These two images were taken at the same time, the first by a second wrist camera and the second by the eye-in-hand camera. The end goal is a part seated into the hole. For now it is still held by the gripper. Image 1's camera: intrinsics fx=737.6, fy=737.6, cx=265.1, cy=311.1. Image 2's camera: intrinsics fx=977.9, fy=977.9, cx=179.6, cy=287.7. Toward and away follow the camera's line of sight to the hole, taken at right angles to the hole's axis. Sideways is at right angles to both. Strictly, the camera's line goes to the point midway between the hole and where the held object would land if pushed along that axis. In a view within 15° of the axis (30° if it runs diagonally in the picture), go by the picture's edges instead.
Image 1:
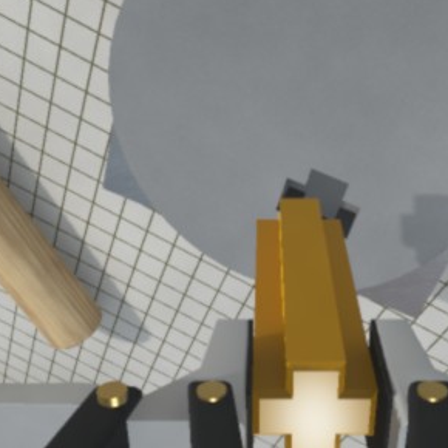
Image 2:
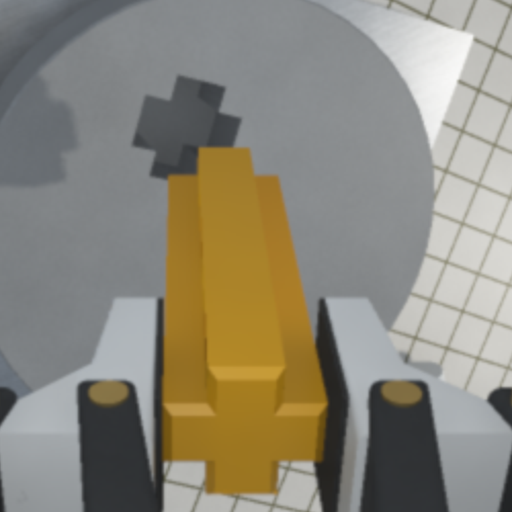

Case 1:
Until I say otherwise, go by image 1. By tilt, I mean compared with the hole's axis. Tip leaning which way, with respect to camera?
Away from the camera.

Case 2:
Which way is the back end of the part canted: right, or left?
It's canted right.

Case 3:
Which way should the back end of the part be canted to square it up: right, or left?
It should be canted left.

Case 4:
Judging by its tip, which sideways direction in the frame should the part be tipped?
Right

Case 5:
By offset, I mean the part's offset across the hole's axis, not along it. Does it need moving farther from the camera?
Yes.

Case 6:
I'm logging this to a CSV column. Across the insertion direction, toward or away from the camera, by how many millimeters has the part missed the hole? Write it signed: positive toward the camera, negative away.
6.1

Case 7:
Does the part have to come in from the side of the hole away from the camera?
No

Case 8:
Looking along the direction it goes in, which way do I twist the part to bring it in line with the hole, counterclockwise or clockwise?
Twist it 17.6° clockwise.

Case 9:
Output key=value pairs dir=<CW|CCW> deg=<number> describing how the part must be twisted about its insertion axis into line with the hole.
dir=CW deg=17.6
